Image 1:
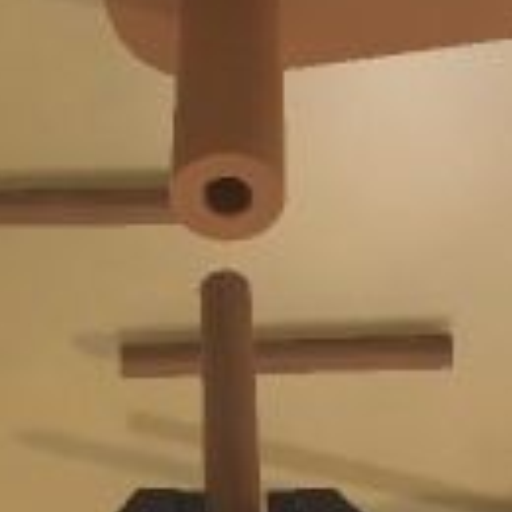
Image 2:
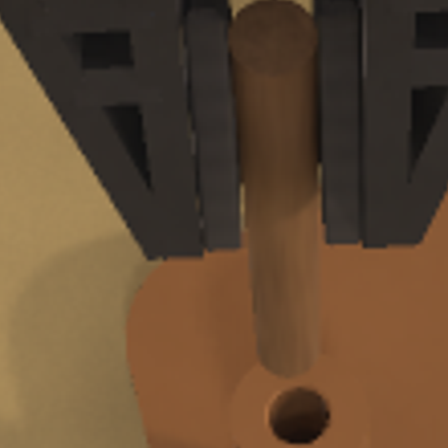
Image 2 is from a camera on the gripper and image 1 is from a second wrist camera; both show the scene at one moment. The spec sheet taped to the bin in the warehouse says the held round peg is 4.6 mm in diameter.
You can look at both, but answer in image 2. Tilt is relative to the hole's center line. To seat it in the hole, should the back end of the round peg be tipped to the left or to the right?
left
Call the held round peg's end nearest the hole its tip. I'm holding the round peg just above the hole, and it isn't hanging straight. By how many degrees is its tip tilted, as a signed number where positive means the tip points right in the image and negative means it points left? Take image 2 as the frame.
-2.3°
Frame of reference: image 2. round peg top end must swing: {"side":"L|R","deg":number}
{"side":"L","deg":2.3}
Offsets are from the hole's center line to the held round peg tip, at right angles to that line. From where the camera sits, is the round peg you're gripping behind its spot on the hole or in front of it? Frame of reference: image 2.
Behind
